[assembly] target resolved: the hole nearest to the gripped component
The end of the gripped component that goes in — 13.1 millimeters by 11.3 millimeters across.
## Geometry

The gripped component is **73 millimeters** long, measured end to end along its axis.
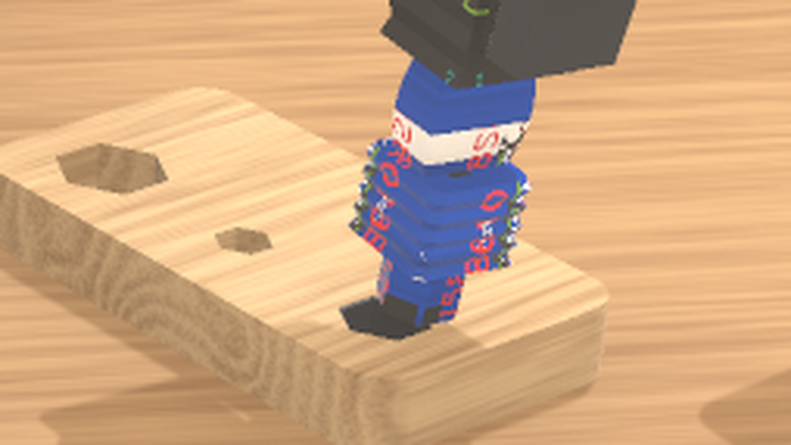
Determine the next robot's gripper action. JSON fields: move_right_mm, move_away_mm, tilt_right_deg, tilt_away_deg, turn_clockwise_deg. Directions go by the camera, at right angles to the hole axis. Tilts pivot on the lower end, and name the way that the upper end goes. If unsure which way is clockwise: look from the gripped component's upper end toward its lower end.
{"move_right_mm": -4.2, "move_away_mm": 1.6, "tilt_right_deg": -7, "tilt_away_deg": 2, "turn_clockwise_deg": -8}
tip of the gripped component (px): [414, 305]
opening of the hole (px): [384, 318]
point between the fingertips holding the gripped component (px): [488, 14]
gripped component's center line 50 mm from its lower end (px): [485, 20]
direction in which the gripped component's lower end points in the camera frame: [-0.10, 0.89, 0.45]
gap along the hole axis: 3.6 mm
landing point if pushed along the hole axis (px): [412, 326]
